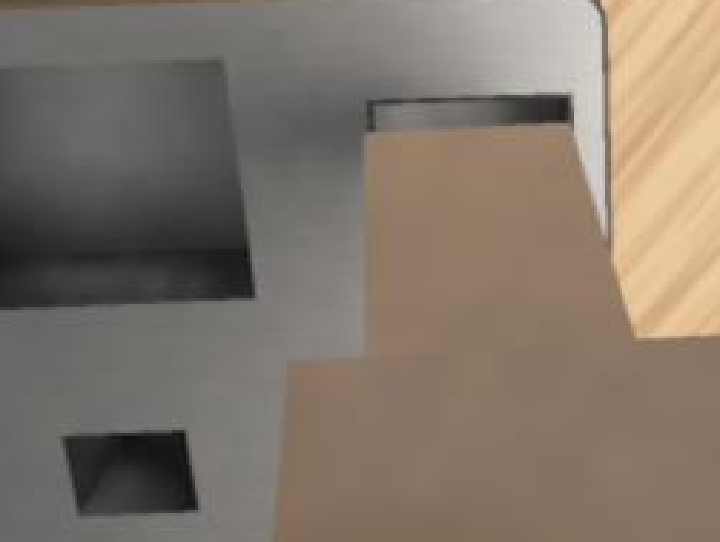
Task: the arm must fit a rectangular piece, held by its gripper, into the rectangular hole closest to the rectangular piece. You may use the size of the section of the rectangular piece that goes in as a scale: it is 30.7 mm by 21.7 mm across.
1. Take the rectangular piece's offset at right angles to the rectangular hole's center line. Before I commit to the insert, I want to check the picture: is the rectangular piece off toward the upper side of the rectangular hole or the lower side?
It's off toward the upper side in the picture.

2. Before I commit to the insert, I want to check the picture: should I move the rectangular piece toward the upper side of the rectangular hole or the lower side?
Move it toward the lower side in the picture.

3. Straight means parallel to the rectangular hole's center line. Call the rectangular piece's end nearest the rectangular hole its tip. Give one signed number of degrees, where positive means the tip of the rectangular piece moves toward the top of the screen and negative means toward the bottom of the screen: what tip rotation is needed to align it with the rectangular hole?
-9

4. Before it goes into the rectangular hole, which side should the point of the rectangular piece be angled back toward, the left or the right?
It should be angled back toward the right.

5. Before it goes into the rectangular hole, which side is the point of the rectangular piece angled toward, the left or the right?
It's angled toward the left.

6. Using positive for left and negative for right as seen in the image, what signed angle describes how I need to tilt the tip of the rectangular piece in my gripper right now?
-4°
